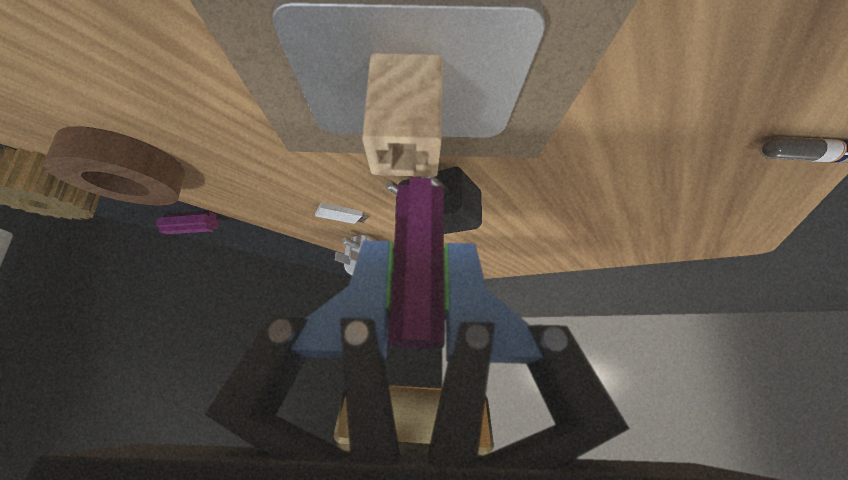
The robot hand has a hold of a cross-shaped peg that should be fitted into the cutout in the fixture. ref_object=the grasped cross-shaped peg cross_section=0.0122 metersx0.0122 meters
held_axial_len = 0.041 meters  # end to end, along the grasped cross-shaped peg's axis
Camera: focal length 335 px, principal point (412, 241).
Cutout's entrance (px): (403, 158)
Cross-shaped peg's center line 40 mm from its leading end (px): (416, 340)
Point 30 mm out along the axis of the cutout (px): (397, 268)
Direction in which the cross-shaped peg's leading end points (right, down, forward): [0.03, -0.89, 0.45]
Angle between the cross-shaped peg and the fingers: 0 deg
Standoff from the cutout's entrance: 7 mm
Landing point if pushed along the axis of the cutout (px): (421, 168)
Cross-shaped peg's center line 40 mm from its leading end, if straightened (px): (414, 343)
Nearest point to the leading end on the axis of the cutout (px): (401, 182)
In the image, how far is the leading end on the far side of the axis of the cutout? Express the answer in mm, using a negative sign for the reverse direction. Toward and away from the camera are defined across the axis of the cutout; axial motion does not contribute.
5
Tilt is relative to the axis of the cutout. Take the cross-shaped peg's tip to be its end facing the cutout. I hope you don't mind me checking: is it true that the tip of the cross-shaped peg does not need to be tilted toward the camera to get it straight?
No
